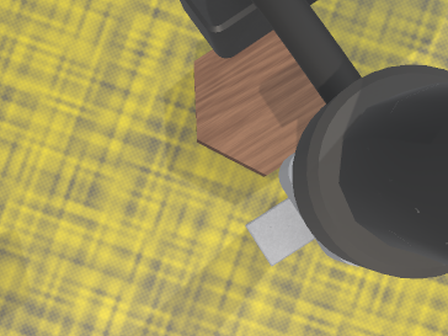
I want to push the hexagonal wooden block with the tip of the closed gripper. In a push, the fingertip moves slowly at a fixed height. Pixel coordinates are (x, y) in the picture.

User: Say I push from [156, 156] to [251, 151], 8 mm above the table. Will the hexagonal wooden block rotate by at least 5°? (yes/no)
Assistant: yes
